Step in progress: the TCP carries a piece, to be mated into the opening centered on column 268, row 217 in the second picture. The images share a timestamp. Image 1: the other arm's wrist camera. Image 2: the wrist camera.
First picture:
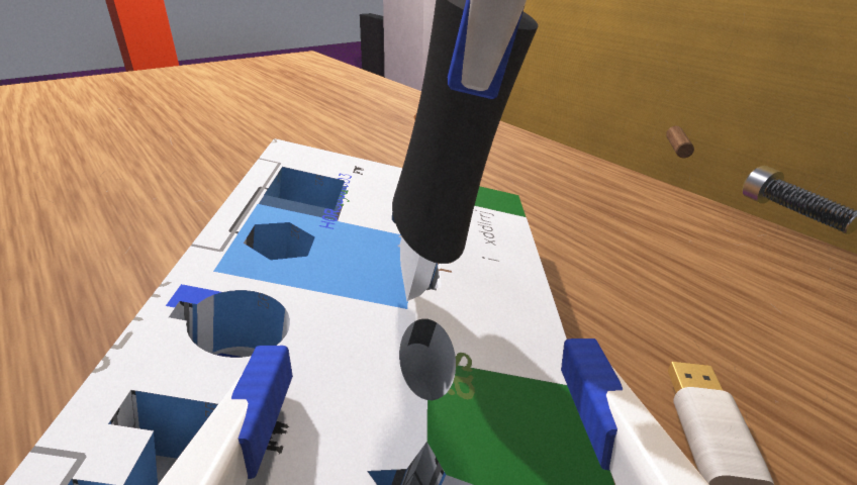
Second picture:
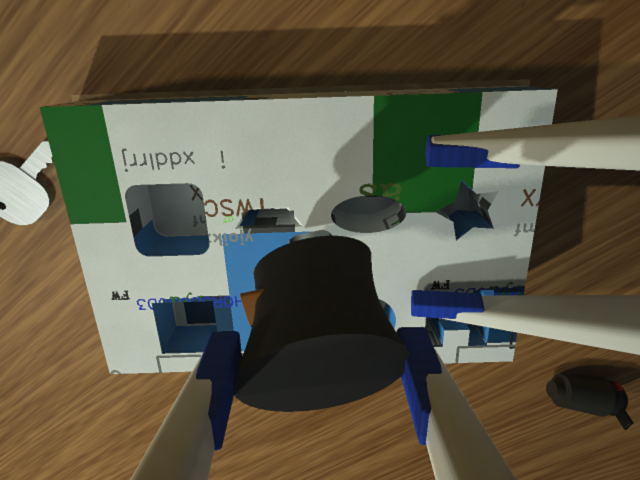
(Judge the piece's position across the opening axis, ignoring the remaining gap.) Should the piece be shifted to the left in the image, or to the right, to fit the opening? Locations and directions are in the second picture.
It should be shifted to the left.

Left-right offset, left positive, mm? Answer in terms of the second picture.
-15.4 mm

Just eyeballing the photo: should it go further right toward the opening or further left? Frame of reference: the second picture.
It should go further left.

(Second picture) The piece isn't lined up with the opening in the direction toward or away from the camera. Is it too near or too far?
Too far

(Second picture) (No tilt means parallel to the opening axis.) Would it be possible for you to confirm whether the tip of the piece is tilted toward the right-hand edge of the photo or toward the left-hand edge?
It is tilted toward the left-hand edge.

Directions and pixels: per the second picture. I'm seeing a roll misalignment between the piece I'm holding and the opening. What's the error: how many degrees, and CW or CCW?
10° CCW
